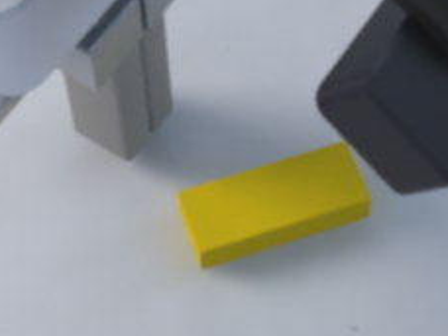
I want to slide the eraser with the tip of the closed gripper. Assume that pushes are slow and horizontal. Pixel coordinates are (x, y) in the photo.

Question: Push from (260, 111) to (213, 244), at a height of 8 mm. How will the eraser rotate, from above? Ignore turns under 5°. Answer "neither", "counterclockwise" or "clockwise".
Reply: counterclockwise
